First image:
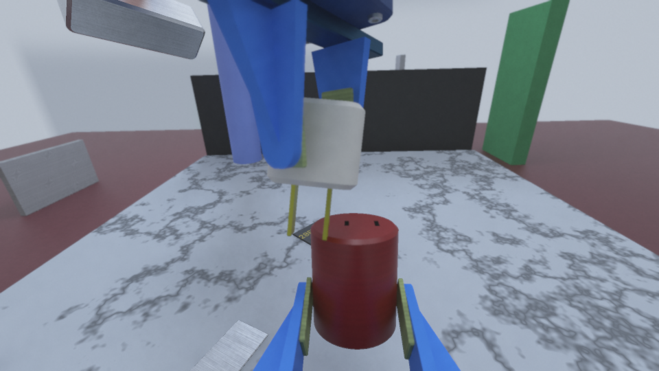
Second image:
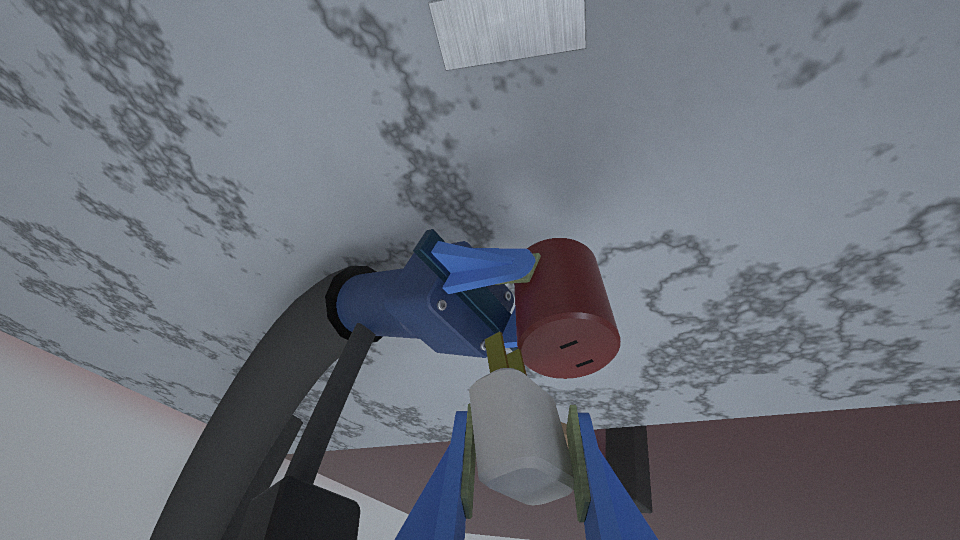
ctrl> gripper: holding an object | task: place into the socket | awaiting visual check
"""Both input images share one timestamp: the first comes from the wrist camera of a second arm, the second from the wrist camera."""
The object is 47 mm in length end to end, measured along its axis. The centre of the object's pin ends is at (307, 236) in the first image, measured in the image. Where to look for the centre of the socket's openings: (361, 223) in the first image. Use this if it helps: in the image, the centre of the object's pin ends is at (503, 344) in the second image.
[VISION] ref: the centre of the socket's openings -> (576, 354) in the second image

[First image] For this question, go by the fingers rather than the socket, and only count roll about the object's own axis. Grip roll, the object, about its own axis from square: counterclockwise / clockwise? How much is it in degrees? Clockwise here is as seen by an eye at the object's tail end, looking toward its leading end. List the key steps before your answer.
Across its leading end, its midline runs from (288, 234) to (327, 238)
Square in the fingers, that would run from (293, 231) to (323, 241)
So it's rolled about 31° counterclockwise
So: counterclockwise, 31 degrees

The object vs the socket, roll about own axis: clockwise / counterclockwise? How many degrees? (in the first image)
clockwise, 1 degree

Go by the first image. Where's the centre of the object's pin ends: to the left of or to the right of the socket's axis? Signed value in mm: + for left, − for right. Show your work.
Leading end at (307, 236), socket at (361, 223)
Gap along the axis ≈ 1.2 mm
Pushed straight in, it lands at (307, 239)
Its miss has a component of 53.6 px left
Scale that way ≈ 2.53 px/mm
Offset = 53.6 / 2.53 = 21.2 mm
So: +21.2

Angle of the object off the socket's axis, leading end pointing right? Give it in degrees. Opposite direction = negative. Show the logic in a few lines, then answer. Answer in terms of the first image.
Leading end at (307, 236)
30 mm back along its center line: (315, 153)
If it were straight, that would be at (304, 153)
The difference has a component of 10.0 px right
At about 2.86 px/mm, that's 10.0 / 2.86 = 3.5 mm
Its tail end leans asin(3.5 / 30) = 7° that way, so its leading end points left
So: -7

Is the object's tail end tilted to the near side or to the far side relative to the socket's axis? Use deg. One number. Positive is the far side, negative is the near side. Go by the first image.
+6

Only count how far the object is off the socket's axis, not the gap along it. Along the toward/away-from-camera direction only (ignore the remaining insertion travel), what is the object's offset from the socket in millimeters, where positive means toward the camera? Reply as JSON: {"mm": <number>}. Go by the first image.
{"mm": 17.6}
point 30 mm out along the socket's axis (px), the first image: (361, 152)
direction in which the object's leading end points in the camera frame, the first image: [-0.10, 0.99, 0.09]
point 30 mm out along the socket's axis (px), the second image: (592, 433)
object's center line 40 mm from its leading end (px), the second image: (526, 459)
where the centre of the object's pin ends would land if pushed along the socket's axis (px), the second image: (502, 341)
